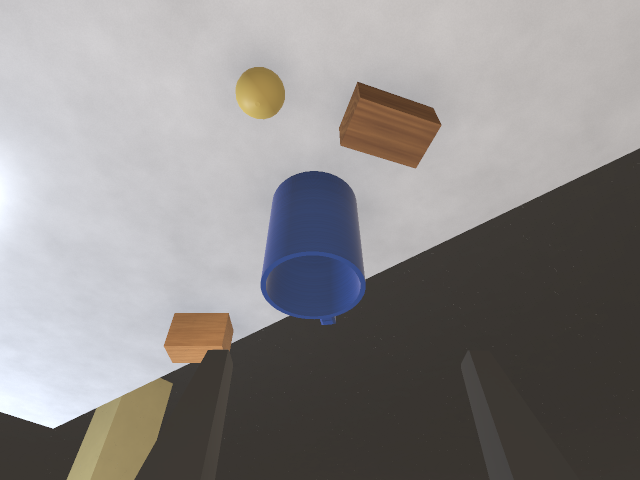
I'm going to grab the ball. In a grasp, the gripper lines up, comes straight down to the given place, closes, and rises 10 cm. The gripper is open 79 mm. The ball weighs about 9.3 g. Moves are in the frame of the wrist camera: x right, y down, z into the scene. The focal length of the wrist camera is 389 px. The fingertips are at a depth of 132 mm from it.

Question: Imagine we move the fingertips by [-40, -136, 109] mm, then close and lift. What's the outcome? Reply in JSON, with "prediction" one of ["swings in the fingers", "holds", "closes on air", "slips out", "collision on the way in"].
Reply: {"prediction": "holds"}
